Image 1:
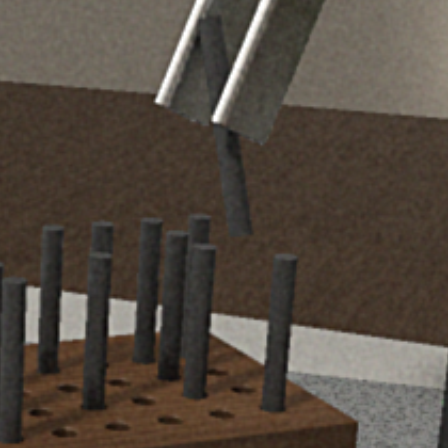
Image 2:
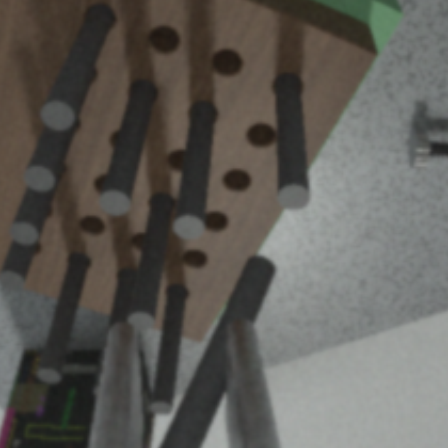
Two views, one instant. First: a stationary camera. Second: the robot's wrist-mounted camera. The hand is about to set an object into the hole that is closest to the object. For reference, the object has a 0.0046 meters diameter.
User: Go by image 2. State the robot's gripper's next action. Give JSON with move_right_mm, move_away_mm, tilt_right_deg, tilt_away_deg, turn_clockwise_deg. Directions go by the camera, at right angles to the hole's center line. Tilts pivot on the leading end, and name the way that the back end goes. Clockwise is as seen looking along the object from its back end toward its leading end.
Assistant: {"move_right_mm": -0.2, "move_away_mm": 1.6, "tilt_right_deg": 16, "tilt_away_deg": 1, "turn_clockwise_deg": 0}
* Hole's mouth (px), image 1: (222, 413)
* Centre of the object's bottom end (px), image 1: (241, 235)
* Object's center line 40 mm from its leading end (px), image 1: (211, 28)
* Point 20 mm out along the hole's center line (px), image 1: (229, 317)
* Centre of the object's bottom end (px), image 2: (260, 267)
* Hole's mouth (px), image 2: (261, 135)
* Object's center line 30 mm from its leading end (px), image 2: (186, 434)
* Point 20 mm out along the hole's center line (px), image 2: (260, 203)
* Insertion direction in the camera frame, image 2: [0.10, -0.74, 0.66]
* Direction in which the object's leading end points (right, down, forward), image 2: [0.37, -0.70, 0.62]
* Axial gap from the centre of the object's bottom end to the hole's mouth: 36 mm
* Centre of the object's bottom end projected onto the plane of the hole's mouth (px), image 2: (262, 128)
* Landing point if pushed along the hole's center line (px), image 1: (227, 411)
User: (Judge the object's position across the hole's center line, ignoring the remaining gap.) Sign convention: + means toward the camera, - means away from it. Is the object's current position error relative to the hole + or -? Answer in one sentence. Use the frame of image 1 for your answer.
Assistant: The error is -.
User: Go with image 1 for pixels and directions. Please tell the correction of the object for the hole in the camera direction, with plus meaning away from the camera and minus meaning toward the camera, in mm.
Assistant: -1 mm
